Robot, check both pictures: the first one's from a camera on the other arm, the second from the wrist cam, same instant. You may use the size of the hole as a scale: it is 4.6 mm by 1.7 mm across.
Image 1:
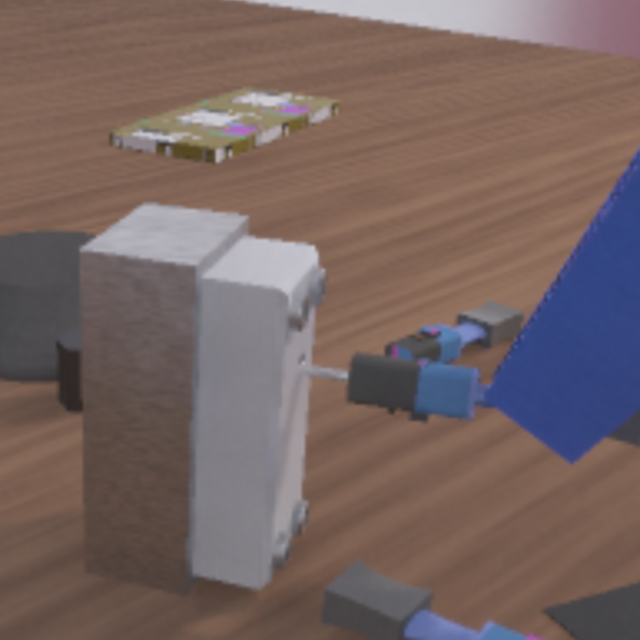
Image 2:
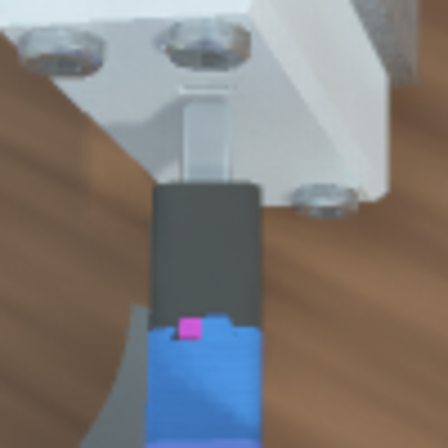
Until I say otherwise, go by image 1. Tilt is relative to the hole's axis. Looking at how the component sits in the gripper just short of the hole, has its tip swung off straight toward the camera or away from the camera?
Its tip has swung 3° toward the camera.
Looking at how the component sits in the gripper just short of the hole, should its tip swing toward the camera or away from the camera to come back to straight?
Its tip should swing 3° away from the camera.
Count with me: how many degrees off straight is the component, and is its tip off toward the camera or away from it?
3 degrees, toward the camera.
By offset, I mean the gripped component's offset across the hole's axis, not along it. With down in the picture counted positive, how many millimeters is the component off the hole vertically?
1.6 mm
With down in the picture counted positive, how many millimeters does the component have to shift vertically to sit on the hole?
-1.6 mm
